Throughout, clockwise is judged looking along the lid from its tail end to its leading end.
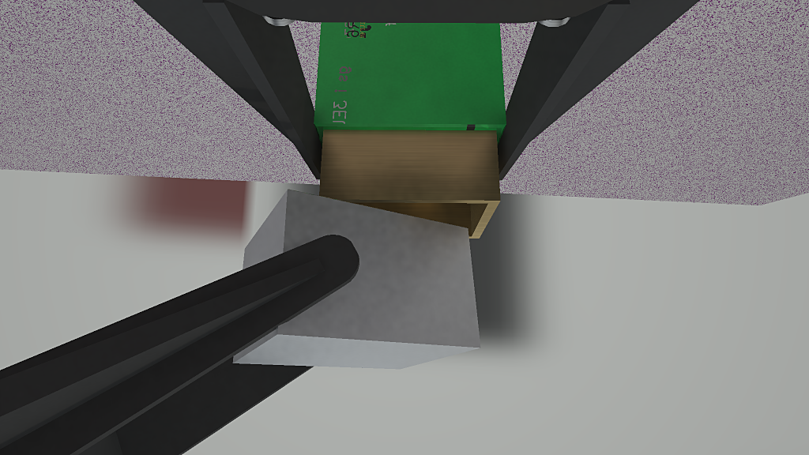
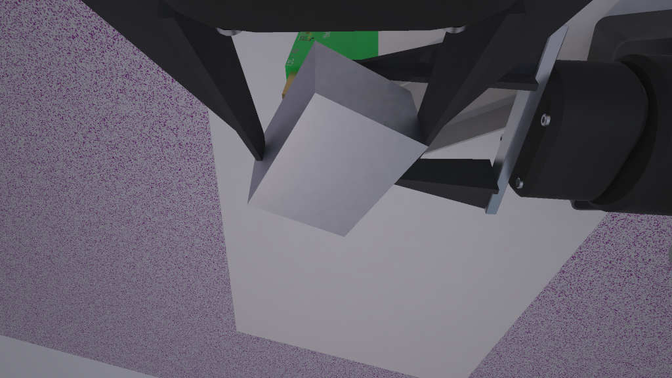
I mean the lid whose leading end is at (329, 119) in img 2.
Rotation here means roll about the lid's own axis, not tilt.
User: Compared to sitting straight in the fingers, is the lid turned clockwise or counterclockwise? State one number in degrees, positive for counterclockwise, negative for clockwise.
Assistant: -30.4

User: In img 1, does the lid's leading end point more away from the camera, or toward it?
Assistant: Away
